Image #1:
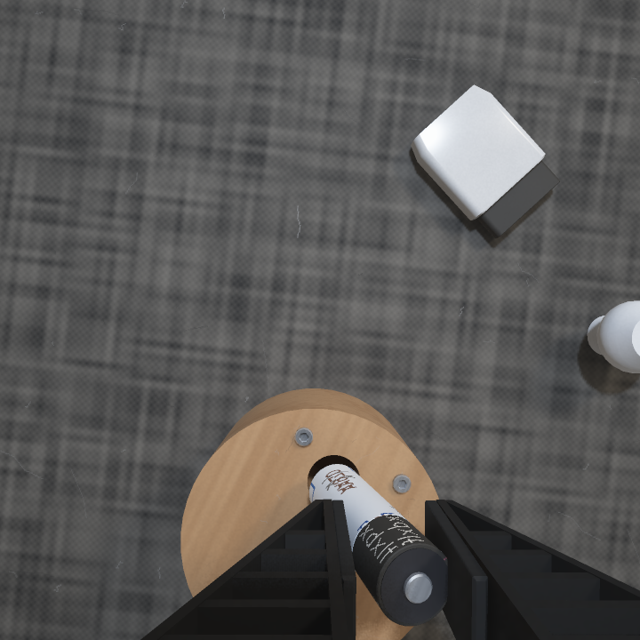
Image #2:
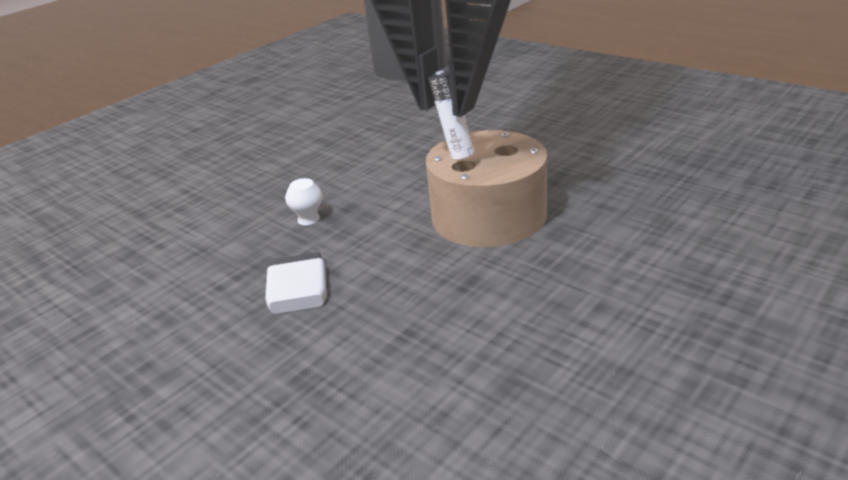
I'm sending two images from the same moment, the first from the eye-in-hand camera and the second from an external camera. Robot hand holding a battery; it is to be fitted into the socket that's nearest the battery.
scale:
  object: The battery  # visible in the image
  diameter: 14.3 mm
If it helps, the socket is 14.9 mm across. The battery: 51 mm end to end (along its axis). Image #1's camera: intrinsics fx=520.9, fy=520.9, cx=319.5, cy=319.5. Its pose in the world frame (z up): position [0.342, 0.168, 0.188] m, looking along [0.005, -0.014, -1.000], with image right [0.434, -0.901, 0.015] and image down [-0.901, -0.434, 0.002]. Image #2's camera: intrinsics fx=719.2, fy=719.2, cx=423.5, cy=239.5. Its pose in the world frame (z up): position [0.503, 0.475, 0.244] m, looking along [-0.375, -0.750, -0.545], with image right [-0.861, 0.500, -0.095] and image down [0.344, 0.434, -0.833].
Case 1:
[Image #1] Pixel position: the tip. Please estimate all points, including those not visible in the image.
x=335, y=490
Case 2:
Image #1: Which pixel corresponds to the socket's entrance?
x=333, y=481
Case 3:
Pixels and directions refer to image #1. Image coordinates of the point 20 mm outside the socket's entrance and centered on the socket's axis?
x=337, y=507
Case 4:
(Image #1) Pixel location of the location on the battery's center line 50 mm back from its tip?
x=416, y=585
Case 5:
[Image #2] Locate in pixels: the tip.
x=463, y=154
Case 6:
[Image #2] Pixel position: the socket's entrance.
x=463, y=166
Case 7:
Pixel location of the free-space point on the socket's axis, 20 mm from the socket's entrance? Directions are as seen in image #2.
x=461, y=135
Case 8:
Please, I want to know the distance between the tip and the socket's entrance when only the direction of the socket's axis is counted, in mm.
7.6 mm
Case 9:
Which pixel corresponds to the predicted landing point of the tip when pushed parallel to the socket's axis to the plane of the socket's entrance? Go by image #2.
x=463, y=165
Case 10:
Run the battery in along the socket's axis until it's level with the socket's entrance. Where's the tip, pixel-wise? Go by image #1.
x=333, y=481
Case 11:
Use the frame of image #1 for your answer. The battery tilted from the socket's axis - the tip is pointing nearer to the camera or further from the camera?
Nearer
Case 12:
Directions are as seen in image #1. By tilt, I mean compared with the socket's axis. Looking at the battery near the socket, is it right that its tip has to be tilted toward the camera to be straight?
No
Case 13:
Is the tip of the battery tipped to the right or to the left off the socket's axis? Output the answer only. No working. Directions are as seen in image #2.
Right
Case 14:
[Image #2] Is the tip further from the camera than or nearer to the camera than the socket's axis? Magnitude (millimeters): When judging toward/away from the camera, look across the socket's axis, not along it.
0.0 mm
